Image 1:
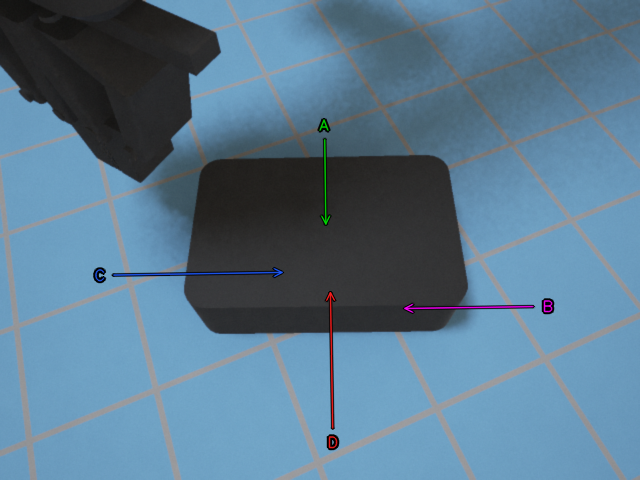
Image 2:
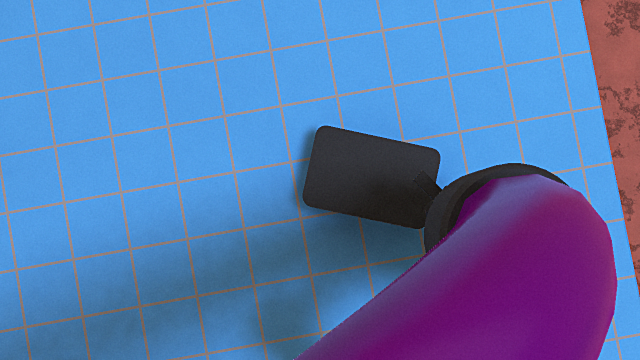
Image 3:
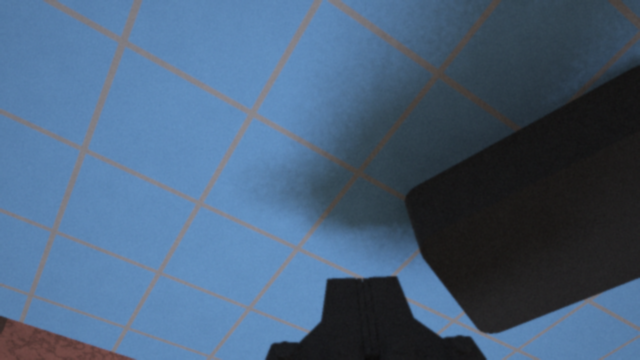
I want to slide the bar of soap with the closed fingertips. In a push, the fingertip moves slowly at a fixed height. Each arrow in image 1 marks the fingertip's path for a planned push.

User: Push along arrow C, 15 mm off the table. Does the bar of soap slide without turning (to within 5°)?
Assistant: No.
